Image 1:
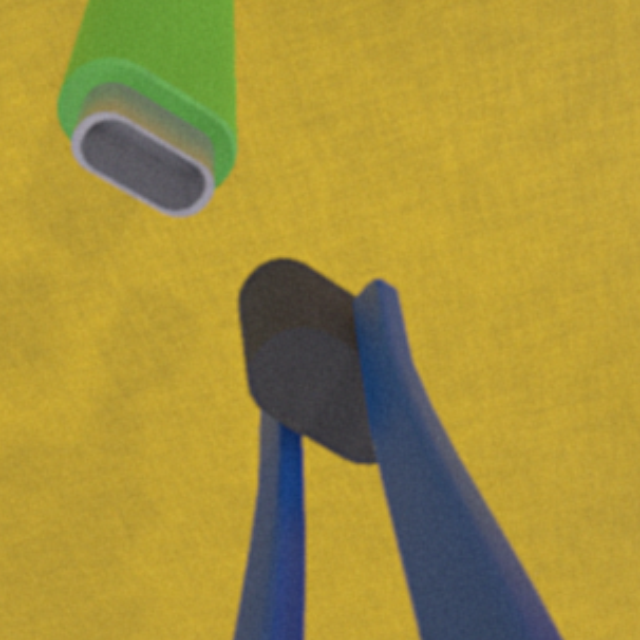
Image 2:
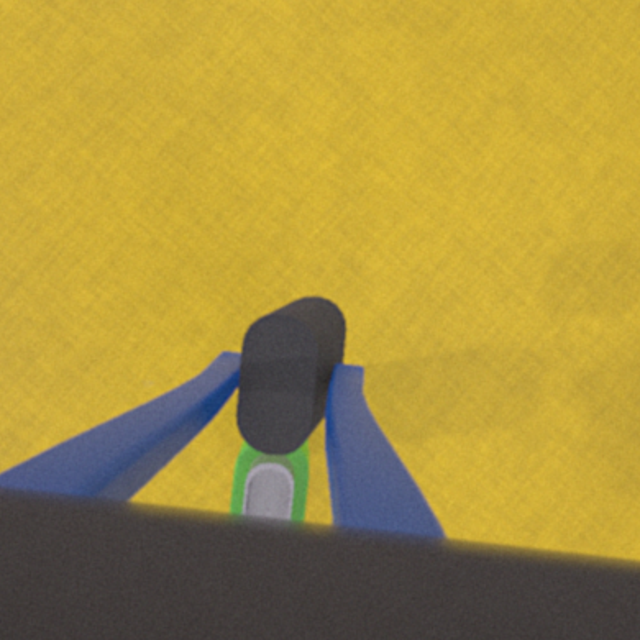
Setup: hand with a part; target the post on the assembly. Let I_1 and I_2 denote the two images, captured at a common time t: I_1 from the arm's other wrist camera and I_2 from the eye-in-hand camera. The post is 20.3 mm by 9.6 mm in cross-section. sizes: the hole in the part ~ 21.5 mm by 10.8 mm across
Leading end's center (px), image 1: (312, 318)
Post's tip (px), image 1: (144, 166)
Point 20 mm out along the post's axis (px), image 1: (132, 253)
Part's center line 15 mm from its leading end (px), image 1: (326, 364)
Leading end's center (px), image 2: (311, 355)
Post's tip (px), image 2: (266, 514)
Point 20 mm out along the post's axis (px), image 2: (260, 551)
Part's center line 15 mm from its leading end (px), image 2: (291, 372)
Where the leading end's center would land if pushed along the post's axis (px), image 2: (311, 353)
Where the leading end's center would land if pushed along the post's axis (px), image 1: (310, 302)
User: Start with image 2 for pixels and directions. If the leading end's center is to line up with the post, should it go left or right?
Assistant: Left
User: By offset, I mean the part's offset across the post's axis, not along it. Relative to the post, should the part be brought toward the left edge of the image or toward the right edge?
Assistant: It should be brought toward the left edge.
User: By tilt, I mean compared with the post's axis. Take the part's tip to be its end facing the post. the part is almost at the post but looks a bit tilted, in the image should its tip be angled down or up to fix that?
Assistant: its tip should be angled down.
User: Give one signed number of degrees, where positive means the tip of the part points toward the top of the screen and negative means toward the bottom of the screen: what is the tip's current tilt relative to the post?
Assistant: 6
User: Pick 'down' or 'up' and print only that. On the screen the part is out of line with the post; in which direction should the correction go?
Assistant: down
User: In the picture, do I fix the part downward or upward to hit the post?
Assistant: Fix it downward in the picture.
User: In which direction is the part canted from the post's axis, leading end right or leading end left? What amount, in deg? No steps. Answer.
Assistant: 14 deg right
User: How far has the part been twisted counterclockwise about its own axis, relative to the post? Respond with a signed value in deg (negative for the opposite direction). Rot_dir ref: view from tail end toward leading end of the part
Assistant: 0
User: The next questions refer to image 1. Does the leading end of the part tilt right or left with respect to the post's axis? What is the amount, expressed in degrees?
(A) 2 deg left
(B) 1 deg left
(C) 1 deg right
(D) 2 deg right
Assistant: A
